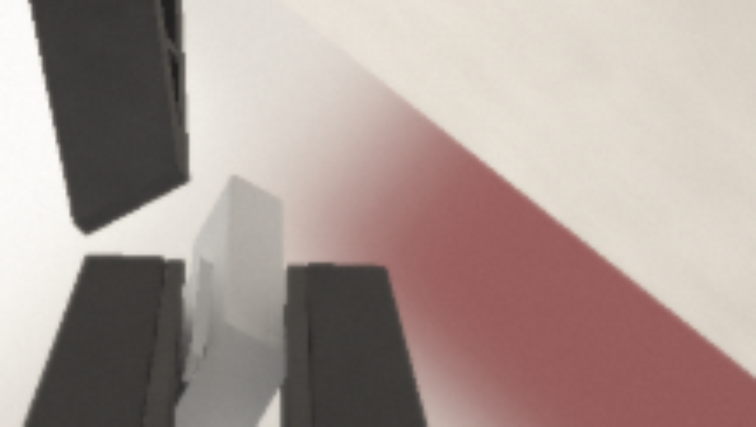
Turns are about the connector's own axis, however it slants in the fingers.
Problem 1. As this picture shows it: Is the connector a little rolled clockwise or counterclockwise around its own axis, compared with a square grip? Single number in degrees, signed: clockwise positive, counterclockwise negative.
+27
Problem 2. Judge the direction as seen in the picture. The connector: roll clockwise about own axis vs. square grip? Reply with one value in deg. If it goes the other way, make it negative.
+27
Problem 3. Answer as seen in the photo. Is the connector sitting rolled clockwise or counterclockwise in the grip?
Clockwise
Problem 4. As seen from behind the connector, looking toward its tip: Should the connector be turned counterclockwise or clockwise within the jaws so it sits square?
Counterclockwise
